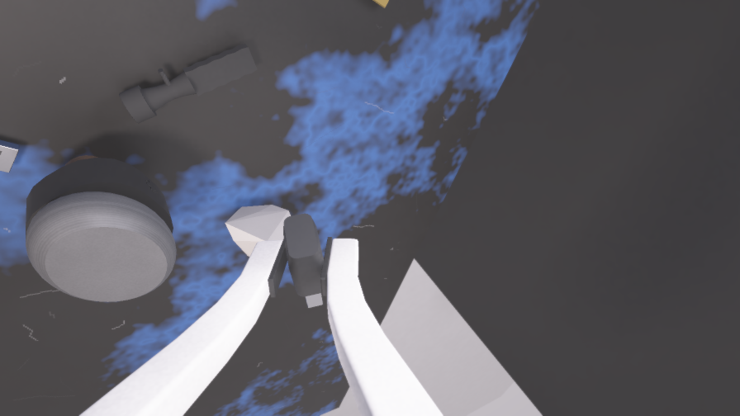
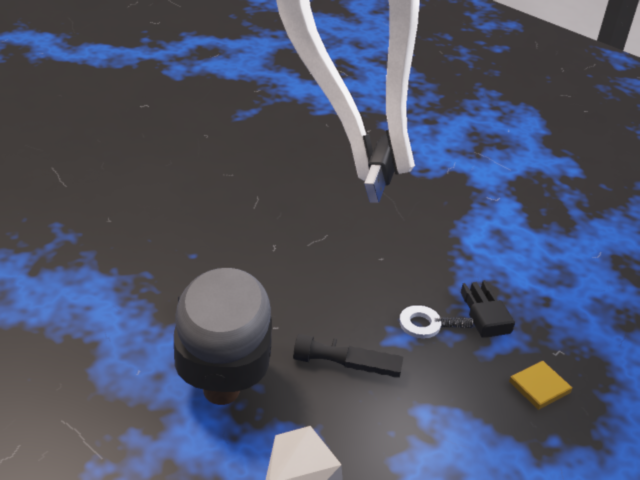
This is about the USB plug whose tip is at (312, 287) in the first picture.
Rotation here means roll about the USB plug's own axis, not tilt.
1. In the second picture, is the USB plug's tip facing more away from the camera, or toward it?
Toward

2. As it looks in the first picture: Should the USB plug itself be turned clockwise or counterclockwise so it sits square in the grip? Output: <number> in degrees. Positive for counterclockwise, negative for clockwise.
-13.2

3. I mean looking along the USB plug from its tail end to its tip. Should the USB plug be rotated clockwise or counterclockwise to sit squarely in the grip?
Clockwise

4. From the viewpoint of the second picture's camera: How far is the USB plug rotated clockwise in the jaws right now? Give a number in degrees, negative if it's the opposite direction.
13.2

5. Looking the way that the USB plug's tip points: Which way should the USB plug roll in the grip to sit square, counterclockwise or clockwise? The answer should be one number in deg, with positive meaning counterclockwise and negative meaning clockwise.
-13.2
